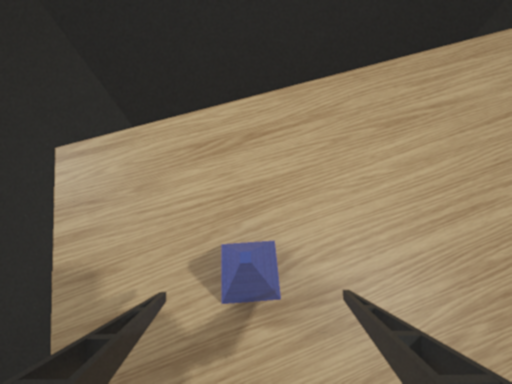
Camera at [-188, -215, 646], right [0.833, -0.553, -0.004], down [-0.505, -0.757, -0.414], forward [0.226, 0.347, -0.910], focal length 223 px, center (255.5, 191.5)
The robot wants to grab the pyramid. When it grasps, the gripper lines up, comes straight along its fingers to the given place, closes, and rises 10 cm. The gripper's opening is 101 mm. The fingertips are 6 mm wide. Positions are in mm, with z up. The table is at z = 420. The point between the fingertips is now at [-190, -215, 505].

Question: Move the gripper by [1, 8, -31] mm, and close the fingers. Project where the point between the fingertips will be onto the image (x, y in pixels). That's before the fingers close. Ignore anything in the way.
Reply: [250, 284]

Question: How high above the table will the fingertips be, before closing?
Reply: 54 mm

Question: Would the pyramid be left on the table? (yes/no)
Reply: yes

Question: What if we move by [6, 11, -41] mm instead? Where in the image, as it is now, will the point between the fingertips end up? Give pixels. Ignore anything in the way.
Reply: [253, 277]

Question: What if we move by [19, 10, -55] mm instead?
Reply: [267, 269]

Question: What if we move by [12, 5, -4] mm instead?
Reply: [266, 276]

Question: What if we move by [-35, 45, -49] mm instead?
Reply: [188, 269]

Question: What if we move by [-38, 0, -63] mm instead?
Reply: [215, 323]

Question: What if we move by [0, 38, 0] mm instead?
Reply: [221, 239]

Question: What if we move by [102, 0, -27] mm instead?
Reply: [363, 216]

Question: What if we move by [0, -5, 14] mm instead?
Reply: [259, 304]
